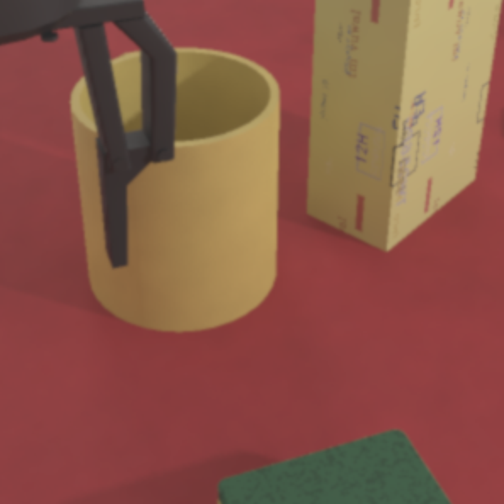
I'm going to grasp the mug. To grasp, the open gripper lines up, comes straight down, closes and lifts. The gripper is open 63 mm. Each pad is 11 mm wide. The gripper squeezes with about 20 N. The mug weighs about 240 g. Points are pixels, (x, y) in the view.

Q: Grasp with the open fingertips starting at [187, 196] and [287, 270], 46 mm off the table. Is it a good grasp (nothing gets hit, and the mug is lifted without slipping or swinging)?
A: Yes
